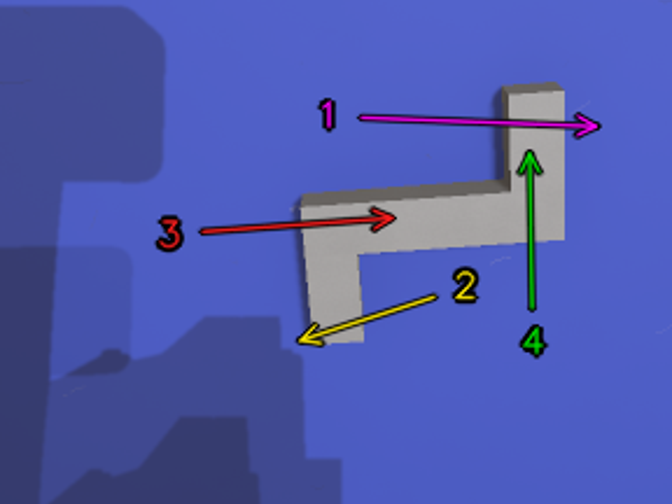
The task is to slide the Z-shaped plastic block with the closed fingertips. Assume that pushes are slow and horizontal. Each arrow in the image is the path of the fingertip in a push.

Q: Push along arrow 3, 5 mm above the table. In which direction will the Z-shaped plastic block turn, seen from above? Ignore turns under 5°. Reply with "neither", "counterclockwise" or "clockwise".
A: neither
